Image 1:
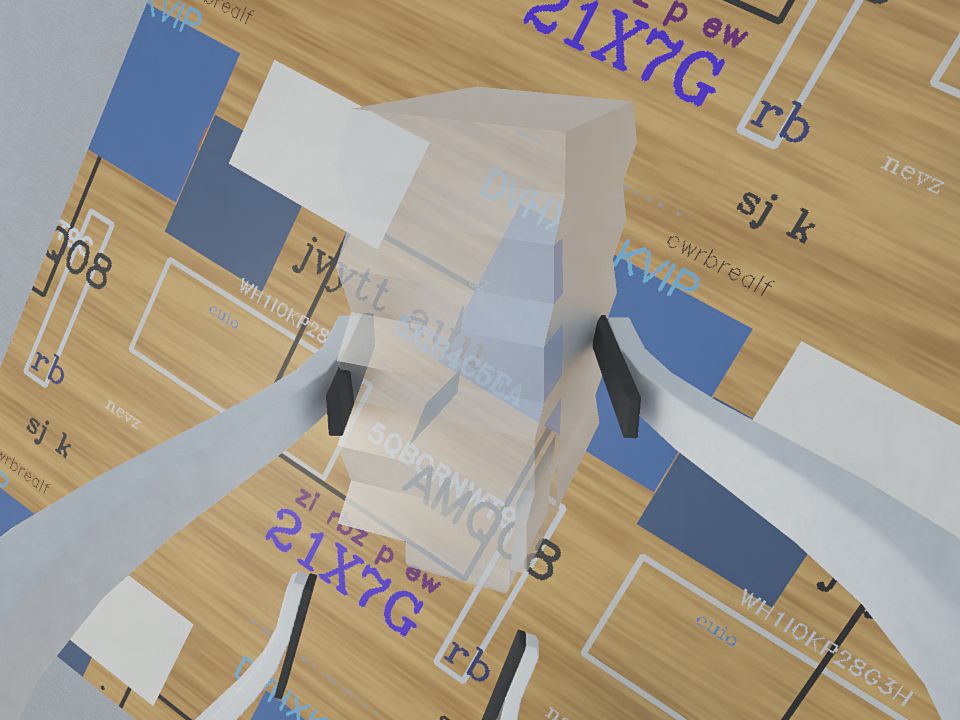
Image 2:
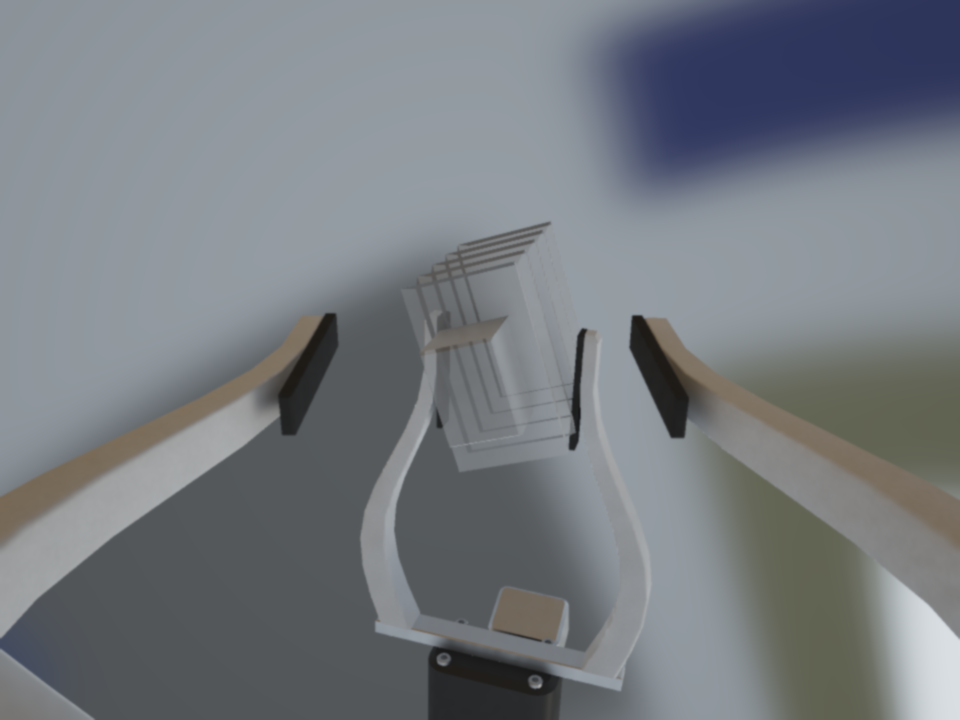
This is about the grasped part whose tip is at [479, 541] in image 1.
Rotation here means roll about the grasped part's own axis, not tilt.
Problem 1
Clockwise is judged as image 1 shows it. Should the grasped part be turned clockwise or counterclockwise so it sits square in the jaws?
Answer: Counterclockwise
